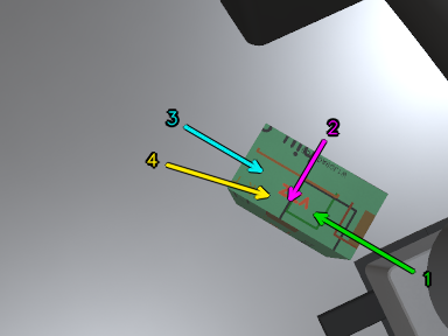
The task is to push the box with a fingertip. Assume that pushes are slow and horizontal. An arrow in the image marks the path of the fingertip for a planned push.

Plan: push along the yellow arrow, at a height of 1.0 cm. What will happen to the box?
It slides along with almost no turn.
